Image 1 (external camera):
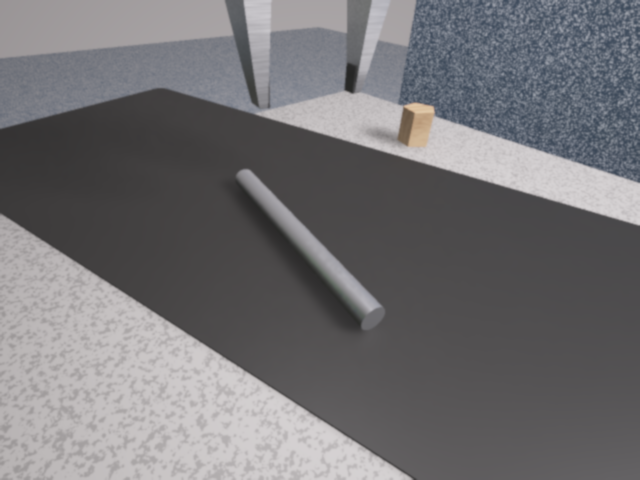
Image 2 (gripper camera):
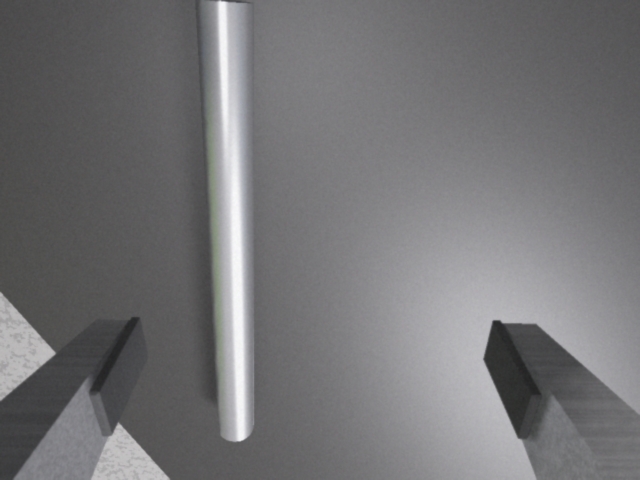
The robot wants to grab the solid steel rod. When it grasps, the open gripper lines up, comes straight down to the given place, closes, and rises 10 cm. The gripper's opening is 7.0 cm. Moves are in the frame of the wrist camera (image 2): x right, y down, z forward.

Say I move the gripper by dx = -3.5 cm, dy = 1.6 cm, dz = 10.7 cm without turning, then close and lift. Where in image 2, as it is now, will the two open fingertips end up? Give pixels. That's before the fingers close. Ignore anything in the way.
(158, 321) and (318, 323)

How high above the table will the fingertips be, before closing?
0.6 cm

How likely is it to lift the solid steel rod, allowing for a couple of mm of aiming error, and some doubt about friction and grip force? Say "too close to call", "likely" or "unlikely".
likely

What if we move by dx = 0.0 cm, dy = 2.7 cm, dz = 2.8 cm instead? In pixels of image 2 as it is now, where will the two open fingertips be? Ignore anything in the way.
(185, 413) and (448, 415)

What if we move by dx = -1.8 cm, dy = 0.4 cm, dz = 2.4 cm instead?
(111, 333) and (384, 335)

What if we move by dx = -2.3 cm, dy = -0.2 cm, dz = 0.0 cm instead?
(34, 327) and (377, 330)

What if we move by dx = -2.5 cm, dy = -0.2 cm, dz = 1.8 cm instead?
(71, 314) and (358, 317)
